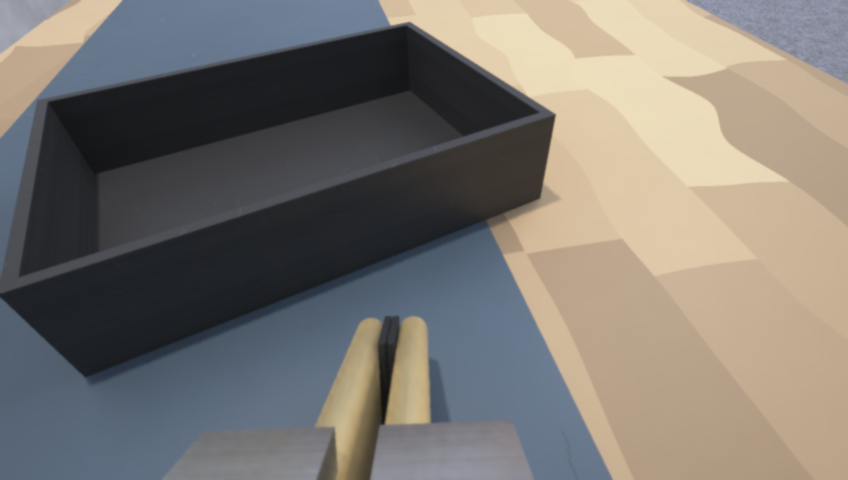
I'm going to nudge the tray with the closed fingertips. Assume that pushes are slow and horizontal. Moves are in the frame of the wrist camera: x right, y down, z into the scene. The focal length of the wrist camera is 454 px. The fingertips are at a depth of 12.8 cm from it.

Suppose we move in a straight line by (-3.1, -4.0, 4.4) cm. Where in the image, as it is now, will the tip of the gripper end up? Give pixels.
(320, 218)

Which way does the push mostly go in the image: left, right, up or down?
up

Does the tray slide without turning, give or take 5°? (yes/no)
yes
